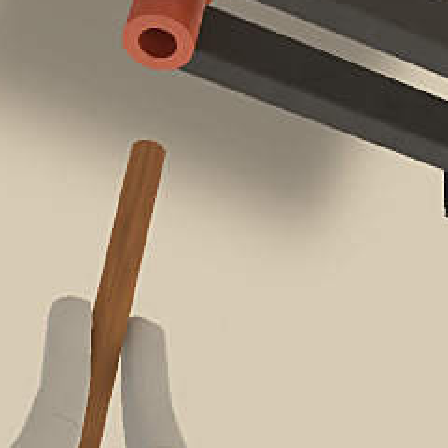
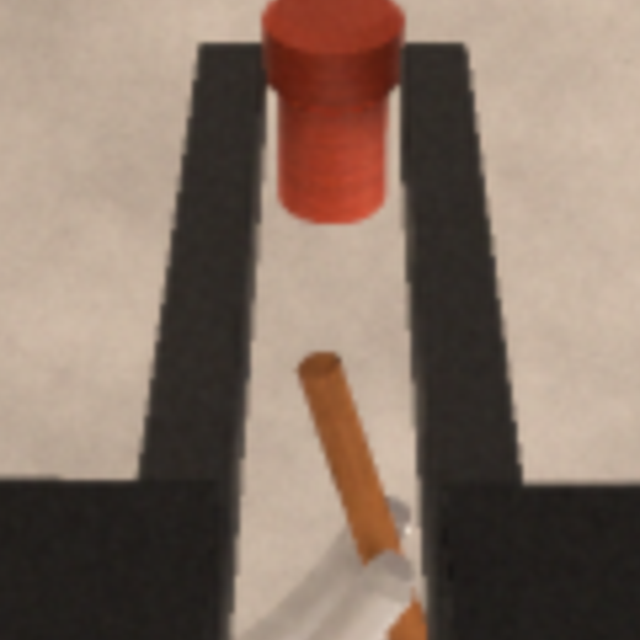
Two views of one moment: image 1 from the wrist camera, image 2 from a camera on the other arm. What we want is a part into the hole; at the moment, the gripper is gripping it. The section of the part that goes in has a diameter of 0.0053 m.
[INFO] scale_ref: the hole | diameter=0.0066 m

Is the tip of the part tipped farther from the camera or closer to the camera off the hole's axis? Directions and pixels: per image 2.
farther

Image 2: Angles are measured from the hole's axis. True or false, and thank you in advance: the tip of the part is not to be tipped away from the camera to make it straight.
True

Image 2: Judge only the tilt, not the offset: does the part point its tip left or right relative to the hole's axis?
left

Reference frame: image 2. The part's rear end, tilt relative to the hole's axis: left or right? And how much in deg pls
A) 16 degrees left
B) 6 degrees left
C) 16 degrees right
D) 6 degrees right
C

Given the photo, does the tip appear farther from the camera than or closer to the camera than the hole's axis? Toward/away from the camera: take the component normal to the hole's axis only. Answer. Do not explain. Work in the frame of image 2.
closer

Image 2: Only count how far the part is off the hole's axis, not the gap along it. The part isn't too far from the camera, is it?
No, it isn't.

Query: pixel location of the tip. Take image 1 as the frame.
[149, 145]

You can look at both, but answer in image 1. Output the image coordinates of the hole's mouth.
[157, 43]

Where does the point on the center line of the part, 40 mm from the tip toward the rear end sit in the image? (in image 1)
[89, 406]

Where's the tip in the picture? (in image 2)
[317, 361]

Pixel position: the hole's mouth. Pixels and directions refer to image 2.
[332, 193]

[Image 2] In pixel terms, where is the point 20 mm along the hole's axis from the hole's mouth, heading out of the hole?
[331, 334]

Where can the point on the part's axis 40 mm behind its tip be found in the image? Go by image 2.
[404, 621]

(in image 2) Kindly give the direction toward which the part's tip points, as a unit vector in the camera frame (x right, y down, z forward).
[-0.27, -0.88, -0.40]

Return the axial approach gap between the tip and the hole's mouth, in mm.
21.7 mm

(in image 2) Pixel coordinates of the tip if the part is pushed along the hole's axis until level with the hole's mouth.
[317, 207]

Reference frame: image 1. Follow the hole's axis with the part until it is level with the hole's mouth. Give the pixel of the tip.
[176, 43]

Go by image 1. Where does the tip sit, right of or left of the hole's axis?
right

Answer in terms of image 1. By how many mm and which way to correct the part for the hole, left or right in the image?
3.0 mm left
